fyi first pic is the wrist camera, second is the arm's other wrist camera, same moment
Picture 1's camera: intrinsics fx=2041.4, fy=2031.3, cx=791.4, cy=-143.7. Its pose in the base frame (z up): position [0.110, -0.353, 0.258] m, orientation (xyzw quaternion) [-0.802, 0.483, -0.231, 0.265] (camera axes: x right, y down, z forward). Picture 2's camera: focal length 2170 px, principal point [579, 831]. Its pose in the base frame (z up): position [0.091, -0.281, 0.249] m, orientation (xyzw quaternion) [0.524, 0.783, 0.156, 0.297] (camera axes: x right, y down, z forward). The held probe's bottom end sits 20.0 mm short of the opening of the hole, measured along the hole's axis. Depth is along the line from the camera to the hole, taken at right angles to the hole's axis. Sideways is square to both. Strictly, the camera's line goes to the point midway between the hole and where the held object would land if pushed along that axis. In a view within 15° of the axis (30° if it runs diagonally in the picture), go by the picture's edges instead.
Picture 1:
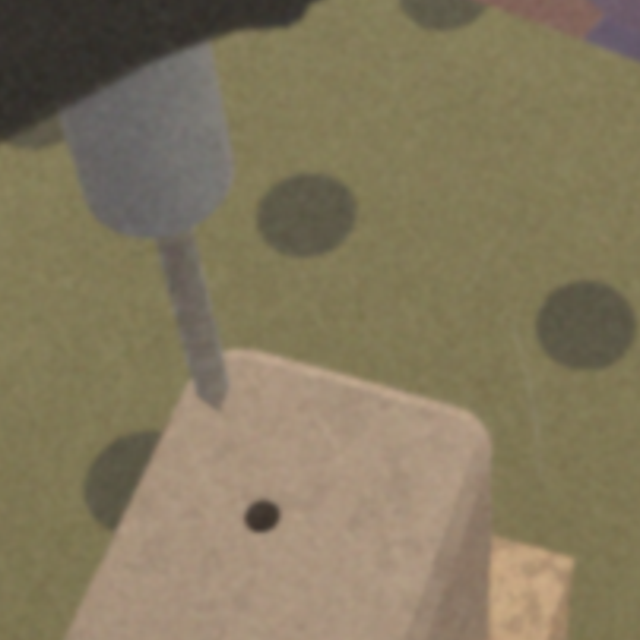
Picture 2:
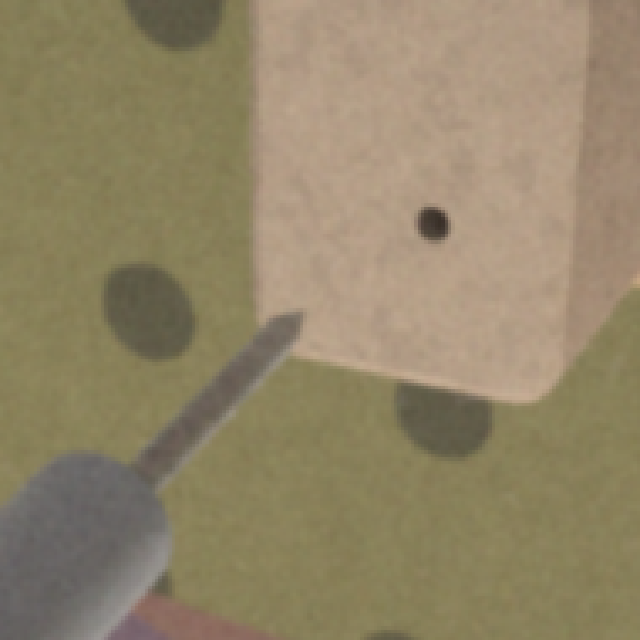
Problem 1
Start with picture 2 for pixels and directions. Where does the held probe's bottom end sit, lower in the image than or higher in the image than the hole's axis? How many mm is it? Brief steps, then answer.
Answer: Tip at [302, 312], hole at [432, 224]
Gap along the axis ≈ 20.0 mm
Pushed straight in, it lands at [434, 188]
Its miss has a component of 35.7 px up in the image
Scale that way ≈ 16.15 px/mm
Offset = 35.7 / 16.15 = 2.2 mm
Final answer: higher, 2.2 mm
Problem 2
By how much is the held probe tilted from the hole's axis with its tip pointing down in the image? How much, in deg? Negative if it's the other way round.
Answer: -1
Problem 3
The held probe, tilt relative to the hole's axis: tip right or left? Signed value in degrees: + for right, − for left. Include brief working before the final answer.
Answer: Tip at [302, 312]
30 mm back along its center line: [40, 585]
If it were straight, that would be at [22, 573]
The difference has a component of 16.3 px right
At about 21.11 px/mm, that's 16.3 / 21.11 = 0.8 mm
Its back end leans asin(0.8 / 30) = 2° that way, so its tip points left
Final answer: -2
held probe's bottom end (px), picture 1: [218, 409]
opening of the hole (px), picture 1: [262, 516]
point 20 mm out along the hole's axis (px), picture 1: [234, 375]
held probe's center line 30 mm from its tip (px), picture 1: [140, 104]
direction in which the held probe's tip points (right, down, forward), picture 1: [-0.09, 0.66, 0.74]
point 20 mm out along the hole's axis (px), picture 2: [302, 350]
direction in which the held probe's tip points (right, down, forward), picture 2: [0.28, -0.57, 0.77]
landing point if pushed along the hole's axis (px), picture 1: [248, 548]
